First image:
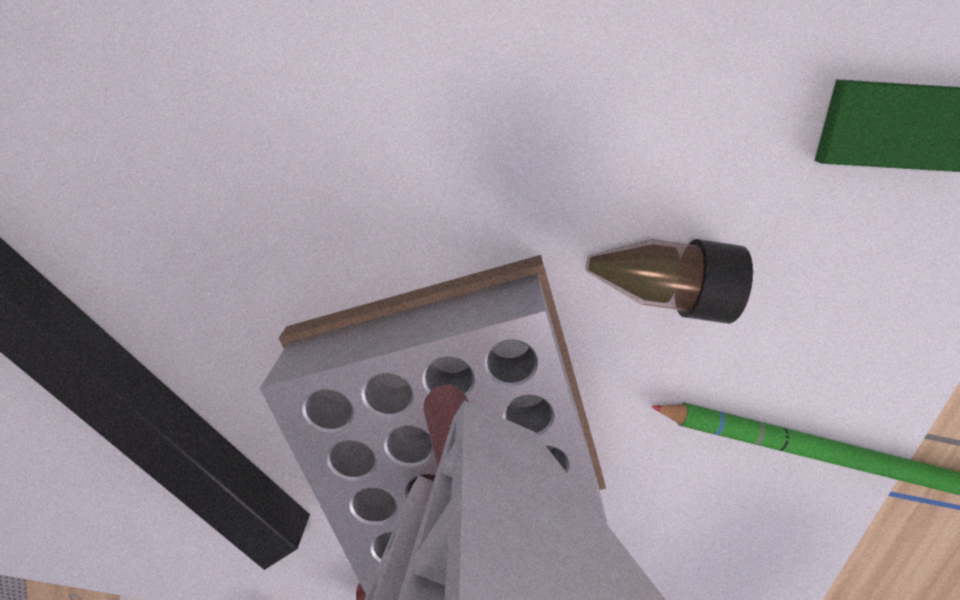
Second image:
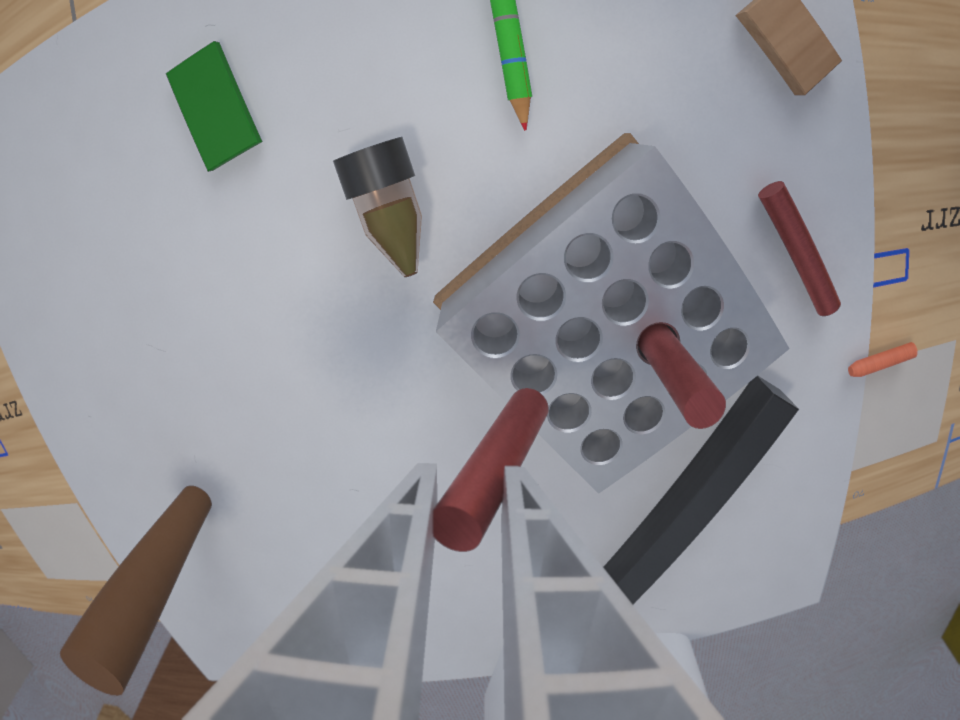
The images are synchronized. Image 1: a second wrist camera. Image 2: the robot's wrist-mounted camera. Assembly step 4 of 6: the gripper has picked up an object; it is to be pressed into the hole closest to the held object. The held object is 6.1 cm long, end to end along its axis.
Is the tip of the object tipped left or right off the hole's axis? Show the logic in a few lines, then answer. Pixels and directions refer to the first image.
Tip at [446, 406]
10 mm back along its center line: [450, 418]
If it were straight, that would be at [443, 428]
The difference has a component of 5.5 px right
At about 3.94 px/mm, that's 5.5 / 3.94 = 1.4 mm
Its rear end leans asin(1.4 / 10) = 8° that way, so its tip points left
Final answer: left
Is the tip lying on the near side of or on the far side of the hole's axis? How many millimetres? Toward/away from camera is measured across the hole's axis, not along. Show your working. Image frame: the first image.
The first image: tip at [446, 406], hole at [448, 379]
The second image: tip at [528, 406], hole at [533, 375]
Let g be the gap along the axis, d the offset away from the first image's camera, and s the offset to the right in the first image
s ≈ 0.1 mm
In the first image it looks 7.3 mm out along the axis: 0.51 g + 0.86 d = 7.3
In the second image it looks -3.2 mm across the axis (right is positive): 0.99 d - 0.12 s = -3.2
Solving: g = 19.7 mm, d = -3.2 mm
Final answer: 3.2 mm to the near side
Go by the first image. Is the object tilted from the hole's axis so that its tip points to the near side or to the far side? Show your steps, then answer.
Tip at [446, 406]
10 mm back along its center line: [450, 418]
If it were straight, that would be at [443, 428]
The difference has a component of 9.7 px to the near side
At about 3.3 px/mm, that's 9.7 / 3.3 = 2.9 mm
Its rear end leans asin(2.9 / 10) = 17° that way, so its tip points to the far side
Final answer: far side
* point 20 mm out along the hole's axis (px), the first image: [444, 417]
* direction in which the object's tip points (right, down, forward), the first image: [-0.16, -0.13, 0.98]
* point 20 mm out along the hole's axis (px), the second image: [539, 404]
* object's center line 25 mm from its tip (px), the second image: [505, 446]
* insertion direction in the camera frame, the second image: [0.01, -0.41, 0.91]
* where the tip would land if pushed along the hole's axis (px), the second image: [524, 378]
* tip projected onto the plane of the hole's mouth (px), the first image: [450, 370]
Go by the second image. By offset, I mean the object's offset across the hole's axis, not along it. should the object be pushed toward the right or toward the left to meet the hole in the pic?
toward the right
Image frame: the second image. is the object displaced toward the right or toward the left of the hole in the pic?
toward the left
